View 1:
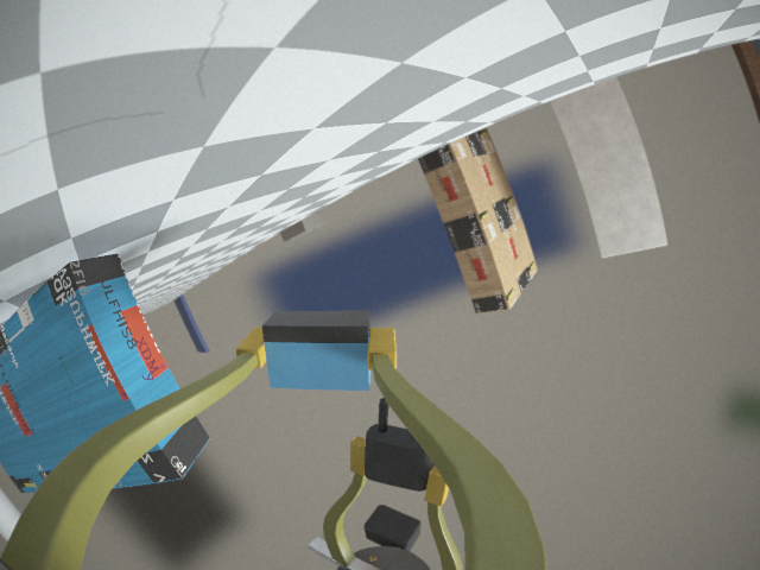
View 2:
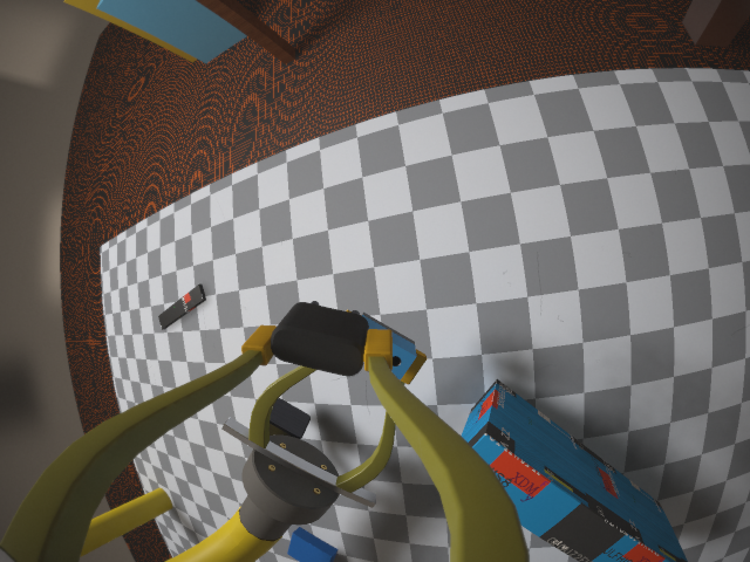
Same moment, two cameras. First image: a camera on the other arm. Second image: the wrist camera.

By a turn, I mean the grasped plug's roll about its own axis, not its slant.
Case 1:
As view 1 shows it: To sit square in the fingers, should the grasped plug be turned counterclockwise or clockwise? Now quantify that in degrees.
clockwise, 12°
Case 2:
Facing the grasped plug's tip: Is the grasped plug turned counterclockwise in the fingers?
yes
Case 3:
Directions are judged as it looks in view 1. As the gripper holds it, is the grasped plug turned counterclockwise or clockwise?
counterclockwise
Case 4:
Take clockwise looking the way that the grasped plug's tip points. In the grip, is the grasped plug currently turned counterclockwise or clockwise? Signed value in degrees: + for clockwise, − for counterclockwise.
+12
